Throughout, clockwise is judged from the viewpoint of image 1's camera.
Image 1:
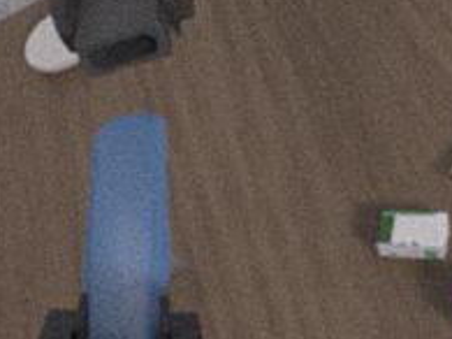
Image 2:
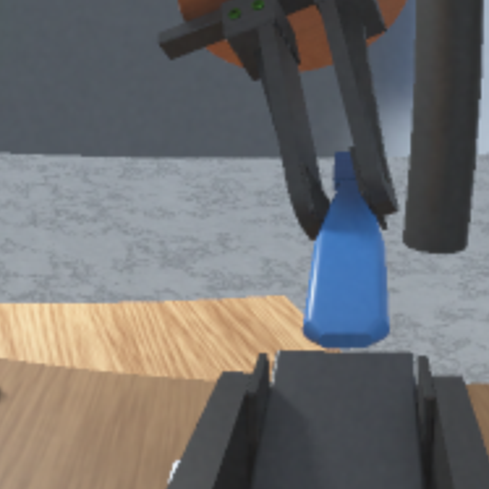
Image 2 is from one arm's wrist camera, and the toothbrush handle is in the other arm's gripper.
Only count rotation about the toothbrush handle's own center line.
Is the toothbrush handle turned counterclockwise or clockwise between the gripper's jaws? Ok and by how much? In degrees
20° counterclockwise
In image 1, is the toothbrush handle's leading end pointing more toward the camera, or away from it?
Away
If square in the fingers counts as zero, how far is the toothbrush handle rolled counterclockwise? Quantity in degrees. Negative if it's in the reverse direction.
20
